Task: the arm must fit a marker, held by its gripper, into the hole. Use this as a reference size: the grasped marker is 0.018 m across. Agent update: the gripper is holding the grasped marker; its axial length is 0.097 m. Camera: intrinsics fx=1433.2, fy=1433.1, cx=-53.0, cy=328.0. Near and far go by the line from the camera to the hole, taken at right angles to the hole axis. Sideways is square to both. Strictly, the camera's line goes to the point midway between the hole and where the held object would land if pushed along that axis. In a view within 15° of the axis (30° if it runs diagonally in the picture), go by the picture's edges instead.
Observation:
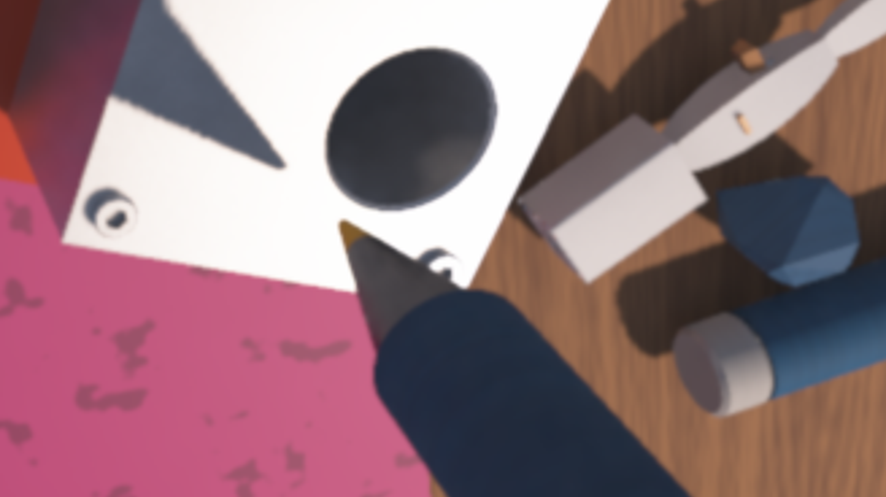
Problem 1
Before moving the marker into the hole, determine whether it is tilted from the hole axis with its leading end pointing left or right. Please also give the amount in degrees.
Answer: 0°

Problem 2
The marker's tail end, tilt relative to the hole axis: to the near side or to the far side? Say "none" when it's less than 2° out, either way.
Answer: none

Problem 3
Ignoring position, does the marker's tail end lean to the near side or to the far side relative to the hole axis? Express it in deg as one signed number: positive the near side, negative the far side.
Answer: 0

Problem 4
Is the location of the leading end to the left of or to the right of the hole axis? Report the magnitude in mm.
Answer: Left, 14.2 mm

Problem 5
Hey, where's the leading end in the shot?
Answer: (342, 223)

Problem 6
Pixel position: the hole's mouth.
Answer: (411, 132)

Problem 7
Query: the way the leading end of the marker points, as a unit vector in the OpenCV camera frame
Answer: [-0.14, -0.52, 0.84]

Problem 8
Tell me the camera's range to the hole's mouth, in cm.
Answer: 20.2 cm

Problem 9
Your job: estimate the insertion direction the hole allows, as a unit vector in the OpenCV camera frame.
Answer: [-0.14, -0.52, 0.84]

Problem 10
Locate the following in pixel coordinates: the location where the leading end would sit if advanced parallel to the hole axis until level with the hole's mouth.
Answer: (320, 196)

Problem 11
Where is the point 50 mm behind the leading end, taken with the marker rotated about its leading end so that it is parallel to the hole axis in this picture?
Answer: (524, 450)

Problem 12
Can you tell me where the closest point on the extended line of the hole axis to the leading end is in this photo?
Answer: (436, 157)

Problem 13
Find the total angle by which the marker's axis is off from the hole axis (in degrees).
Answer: 0°
